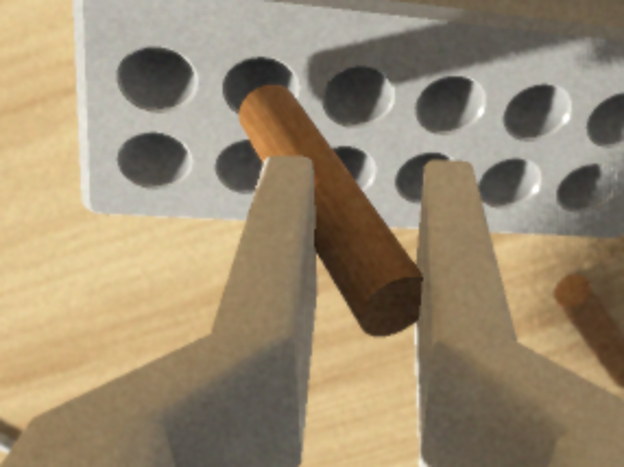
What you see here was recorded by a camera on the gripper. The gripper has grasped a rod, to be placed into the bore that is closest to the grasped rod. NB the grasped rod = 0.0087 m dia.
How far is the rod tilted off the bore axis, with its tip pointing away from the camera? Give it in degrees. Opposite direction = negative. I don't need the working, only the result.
+1
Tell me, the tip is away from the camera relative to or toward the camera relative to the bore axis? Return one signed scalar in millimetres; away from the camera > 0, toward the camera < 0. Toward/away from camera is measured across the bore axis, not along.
0
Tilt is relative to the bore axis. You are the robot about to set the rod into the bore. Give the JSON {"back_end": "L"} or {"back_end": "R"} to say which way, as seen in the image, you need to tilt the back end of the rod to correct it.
{"back_end": "L"}
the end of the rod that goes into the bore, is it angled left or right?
left
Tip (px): [268, 111]
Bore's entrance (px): [261, 89]
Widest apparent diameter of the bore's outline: 71 px
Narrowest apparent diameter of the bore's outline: 59 px
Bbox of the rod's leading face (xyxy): [239, 84, 296, 137]
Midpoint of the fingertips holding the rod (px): [366, 233]
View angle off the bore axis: 33°
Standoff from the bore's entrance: 5 mm
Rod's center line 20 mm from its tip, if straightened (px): [275, 203]
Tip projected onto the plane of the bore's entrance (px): [266, 91]
